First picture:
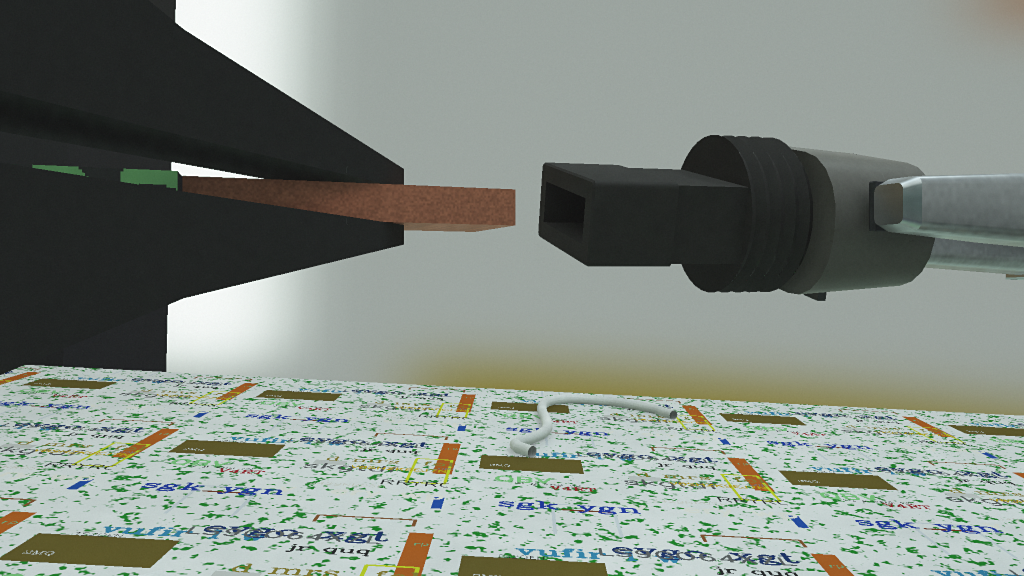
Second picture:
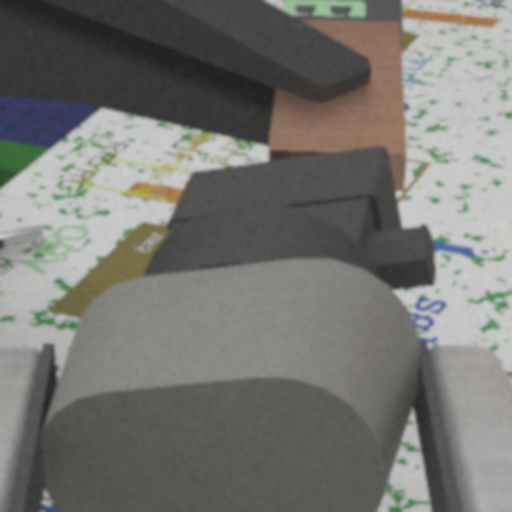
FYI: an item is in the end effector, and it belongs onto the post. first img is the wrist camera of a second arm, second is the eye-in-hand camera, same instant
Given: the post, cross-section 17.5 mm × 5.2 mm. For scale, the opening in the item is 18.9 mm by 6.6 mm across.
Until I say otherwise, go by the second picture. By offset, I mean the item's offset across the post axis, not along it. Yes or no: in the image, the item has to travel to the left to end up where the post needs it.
No

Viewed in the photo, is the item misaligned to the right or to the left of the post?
Left

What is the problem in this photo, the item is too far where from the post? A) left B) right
A

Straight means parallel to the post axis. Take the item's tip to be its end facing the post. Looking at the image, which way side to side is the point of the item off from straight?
Right

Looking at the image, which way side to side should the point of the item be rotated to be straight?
Left

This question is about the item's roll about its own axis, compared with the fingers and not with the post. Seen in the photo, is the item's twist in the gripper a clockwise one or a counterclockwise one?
It's a counterclockwise twist.

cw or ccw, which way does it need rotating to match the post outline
cw

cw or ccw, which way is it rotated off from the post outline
ccw
